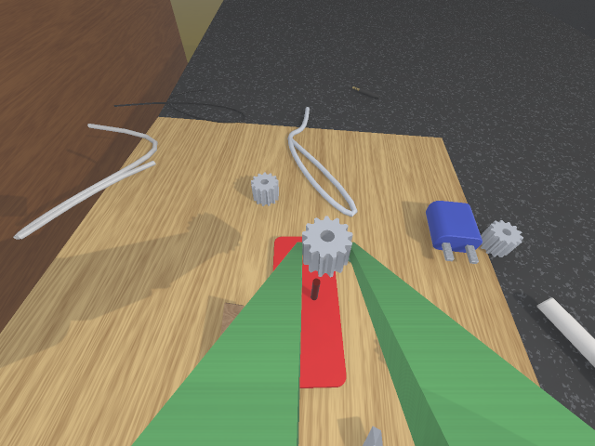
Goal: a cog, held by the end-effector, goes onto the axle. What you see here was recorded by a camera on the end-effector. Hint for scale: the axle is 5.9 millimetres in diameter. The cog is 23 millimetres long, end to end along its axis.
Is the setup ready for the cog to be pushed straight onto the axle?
No. Swing the cog's back end 2° right, pivoting on its leading end. Shift the cog 3 mm left and 2 mm away from the camera. Then guide it straight on.
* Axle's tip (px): (316,281)
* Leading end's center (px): (325,256)
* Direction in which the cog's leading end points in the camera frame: [0.00, 0.62, 0.79]
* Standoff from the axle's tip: 42 mm
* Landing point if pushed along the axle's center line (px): (319,285)
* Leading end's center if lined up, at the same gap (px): (321,252)
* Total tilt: 2°
